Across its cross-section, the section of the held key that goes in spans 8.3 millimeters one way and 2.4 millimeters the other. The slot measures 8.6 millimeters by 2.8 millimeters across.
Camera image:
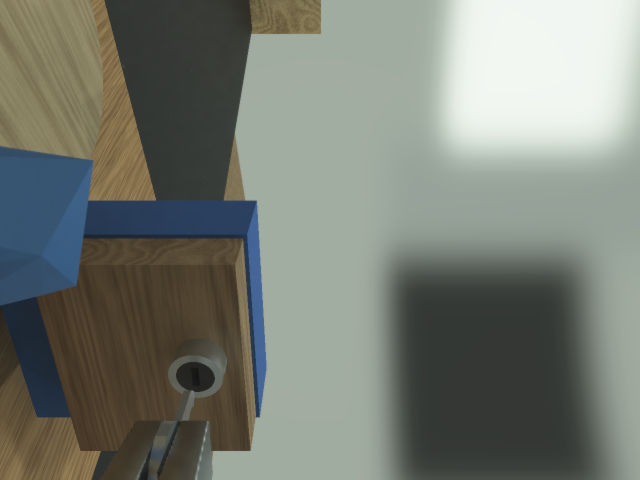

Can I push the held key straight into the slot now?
Yes. It's lined up and straight, so push it straight in.
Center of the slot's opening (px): (195, 377)
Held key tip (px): (190, 393)
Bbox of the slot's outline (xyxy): [190, 367, 200, 386]
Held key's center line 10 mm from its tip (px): (184, 414)
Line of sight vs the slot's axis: 43°
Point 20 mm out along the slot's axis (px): (182, 417)
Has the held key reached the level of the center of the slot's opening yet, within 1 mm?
No
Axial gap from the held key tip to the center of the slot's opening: 0.0085 m
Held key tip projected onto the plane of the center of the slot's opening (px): (195, 377)
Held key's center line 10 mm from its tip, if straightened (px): (184, 414)
